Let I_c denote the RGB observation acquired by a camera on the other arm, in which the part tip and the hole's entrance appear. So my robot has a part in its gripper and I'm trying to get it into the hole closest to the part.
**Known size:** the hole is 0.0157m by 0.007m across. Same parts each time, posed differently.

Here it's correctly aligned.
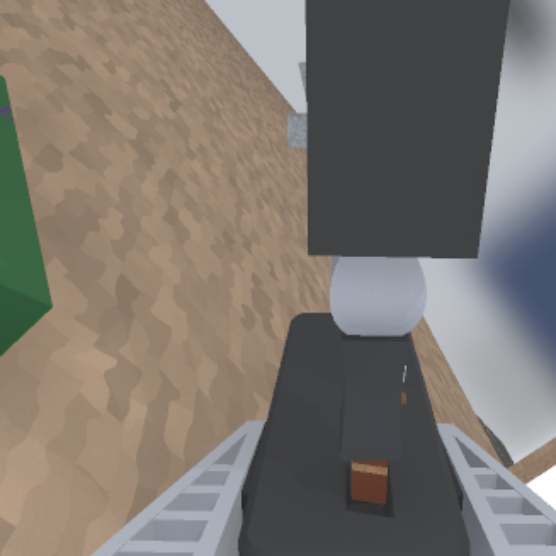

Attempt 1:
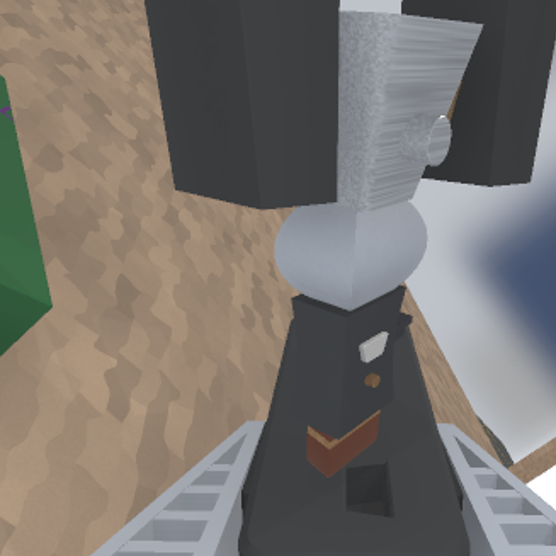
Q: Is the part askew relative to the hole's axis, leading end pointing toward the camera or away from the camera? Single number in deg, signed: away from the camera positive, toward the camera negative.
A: 5
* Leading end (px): [340, 452]
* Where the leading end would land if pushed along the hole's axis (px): [339, 485]
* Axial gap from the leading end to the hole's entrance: 6.5 mm
